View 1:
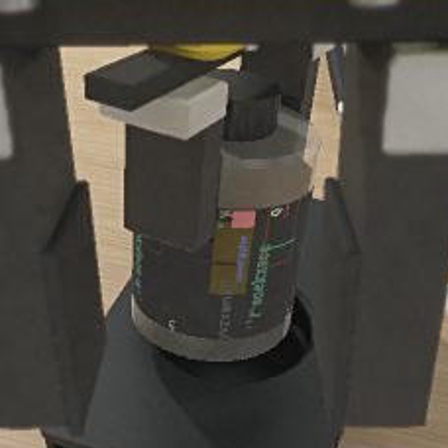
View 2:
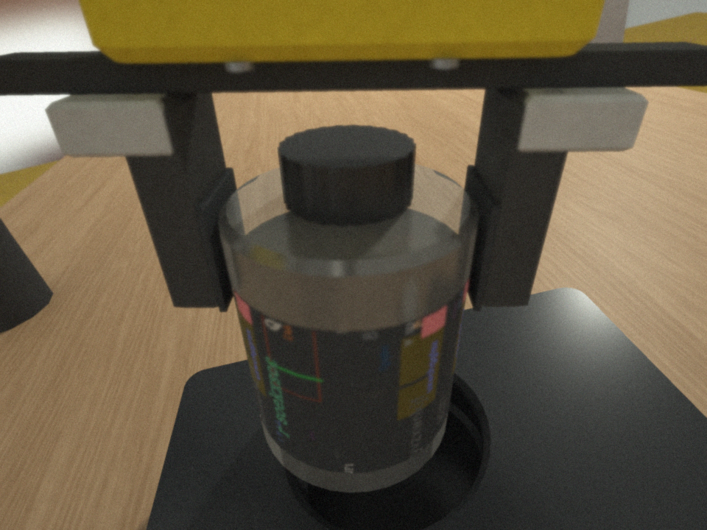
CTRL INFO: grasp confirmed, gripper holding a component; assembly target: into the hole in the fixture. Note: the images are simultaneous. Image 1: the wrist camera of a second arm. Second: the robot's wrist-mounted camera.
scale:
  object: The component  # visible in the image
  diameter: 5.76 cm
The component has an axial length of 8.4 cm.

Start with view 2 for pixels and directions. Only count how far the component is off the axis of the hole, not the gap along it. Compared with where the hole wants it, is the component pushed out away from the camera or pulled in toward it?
Pushed out

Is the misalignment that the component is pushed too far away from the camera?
Yes

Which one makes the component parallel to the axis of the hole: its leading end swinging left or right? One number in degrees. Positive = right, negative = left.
+9

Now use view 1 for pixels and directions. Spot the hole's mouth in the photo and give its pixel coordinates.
(232, 320)

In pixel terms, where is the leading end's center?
(210, 316)

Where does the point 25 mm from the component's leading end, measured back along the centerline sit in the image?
(216, 257)

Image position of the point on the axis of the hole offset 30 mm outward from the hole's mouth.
(236, 257)

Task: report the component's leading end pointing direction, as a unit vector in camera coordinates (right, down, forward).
[-0.09, 0.79, 0.61]

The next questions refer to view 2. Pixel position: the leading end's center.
(354, 406)

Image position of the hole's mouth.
(383, 429)

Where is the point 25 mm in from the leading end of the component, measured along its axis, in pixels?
(352, 349)

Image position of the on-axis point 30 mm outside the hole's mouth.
(368, 364)

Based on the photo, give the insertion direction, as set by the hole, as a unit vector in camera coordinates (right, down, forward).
[0.18, 0.81, 0.55]

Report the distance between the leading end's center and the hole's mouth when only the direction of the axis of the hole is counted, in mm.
6.2

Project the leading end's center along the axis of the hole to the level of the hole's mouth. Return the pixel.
(357, 418)

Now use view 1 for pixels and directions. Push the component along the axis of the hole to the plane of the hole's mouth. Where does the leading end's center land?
(210, 328)
